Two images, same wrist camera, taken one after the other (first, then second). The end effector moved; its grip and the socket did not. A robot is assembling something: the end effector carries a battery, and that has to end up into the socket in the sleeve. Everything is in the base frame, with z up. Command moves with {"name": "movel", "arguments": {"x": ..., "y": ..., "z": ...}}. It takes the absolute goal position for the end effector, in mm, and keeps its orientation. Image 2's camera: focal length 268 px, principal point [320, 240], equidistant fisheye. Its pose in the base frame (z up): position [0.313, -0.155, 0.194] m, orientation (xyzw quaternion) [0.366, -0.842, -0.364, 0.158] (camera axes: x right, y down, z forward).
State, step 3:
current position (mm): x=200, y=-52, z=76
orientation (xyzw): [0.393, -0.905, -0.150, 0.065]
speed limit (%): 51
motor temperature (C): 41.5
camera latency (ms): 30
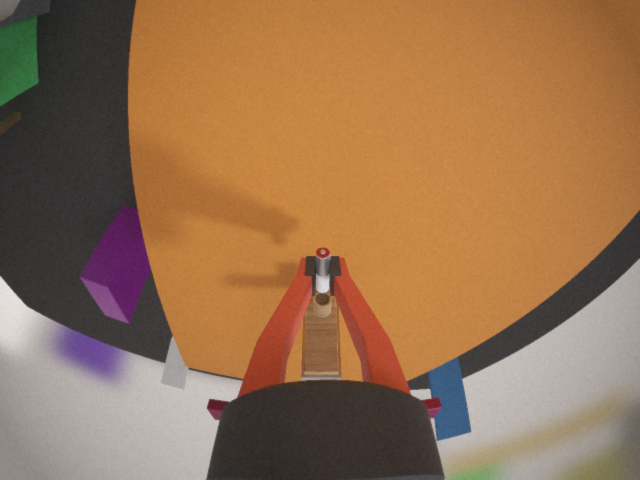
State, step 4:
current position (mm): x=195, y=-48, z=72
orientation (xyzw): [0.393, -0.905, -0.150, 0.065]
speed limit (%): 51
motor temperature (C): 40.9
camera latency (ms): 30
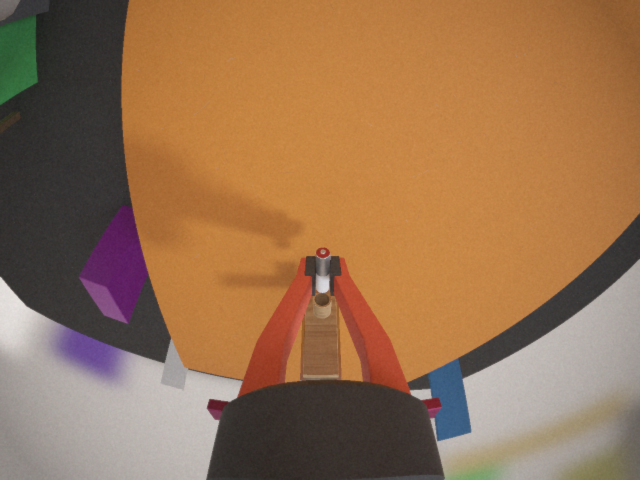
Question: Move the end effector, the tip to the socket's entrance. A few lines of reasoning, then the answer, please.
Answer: Now at x=195, y=-48, z=72
Move by x=-14, y=13, z=0
x: 195 - 14 = 181
y: -48 + 13 = -35
z: 72 + 0 = 72
Answer: {"name": "movel", "arguments": {"x": 181, "y": -35, "z": 72}}
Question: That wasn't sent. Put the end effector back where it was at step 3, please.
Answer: {"name": "movel", "arguments": {"x": 200, "y": -52, "z": 76}}
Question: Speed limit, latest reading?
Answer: 51%
